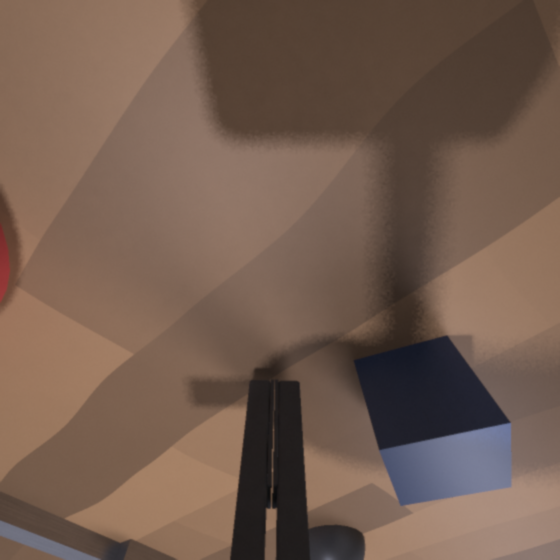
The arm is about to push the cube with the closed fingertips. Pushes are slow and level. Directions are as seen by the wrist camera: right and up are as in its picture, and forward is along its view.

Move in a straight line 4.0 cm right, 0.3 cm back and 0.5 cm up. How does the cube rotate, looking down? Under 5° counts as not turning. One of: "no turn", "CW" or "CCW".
CW

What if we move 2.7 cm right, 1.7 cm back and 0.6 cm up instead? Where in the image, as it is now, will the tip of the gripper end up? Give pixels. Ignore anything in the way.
[354, 392]
